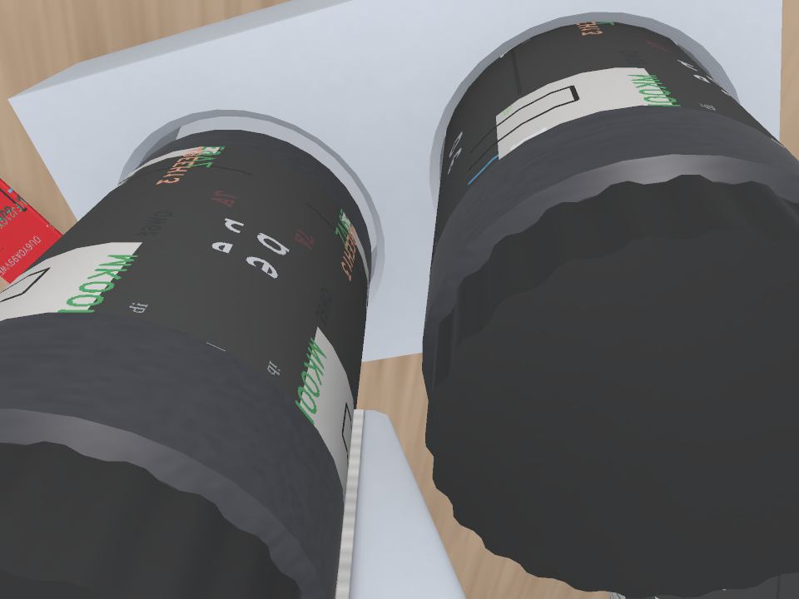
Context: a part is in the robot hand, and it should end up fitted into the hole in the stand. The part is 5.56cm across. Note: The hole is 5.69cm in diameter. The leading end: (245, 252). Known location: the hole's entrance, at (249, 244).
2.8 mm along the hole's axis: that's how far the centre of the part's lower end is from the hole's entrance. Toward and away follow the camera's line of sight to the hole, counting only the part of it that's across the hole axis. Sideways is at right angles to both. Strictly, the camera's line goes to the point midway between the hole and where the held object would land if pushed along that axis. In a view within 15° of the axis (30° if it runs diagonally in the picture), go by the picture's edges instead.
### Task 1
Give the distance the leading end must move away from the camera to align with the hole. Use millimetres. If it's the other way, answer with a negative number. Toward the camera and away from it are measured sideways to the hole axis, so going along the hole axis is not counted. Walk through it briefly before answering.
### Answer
Leading end at (245, 252), hole at (249, 244)
Gap along the axis ≈ 2.8 mm
Pushed straight in, it lands at (249, 246)
Its miss has a component of 1.2 px away from the camera
Scale that way ≈ 3.74 px/mm
Offset = 1.2 / 3.74 = 0.3 mm
So: -0.3
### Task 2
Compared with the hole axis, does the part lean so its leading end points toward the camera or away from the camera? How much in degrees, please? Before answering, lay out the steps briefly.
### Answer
If it were straight, the part would be seen about 34° from end-on
It's seen about 29° from end-on
Its back end leans 34 - 29 = 5° toward the camera, so its leading end points away from the camera
So: away, 5 degrees
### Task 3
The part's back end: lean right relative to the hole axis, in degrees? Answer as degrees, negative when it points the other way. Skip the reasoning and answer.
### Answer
2
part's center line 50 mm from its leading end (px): (177, 391)
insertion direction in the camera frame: [0.10, -0.54, 0.83]
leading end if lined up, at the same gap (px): (245, 250)
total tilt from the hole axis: 6 degrees
